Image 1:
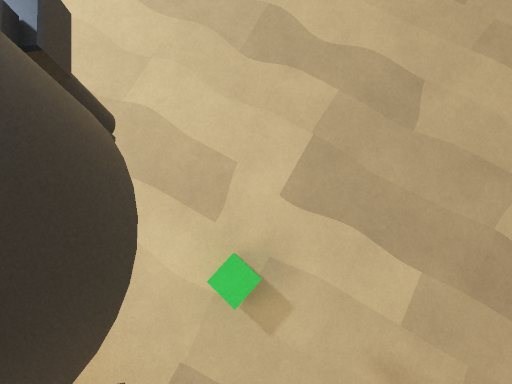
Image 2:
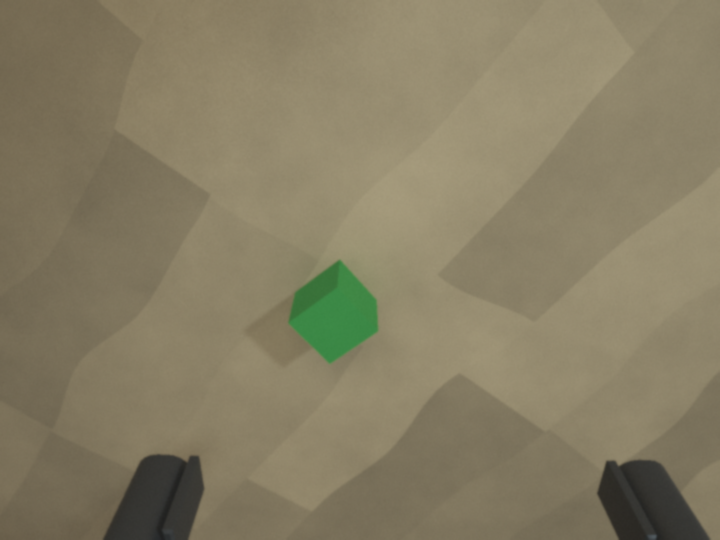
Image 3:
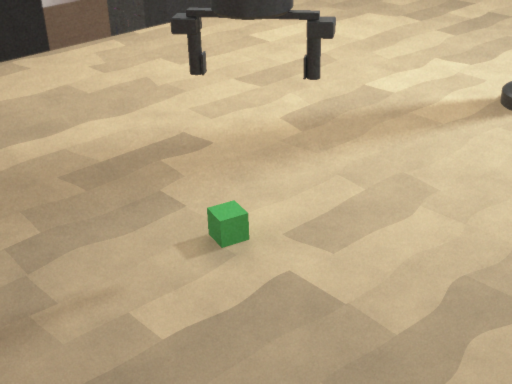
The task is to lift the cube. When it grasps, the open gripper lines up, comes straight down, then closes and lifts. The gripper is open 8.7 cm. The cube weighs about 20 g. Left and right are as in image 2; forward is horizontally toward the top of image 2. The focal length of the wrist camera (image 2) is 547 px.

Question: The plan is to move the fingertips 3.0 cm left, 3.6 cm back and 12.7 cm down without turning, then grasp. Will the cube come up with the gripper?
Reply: Yes

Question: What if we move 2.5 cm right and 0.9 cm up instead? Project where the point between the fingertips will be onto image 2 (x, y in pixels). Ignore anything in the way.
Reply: [525, 507]

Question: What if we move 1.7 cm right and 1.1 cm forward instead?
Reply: [487, 434]
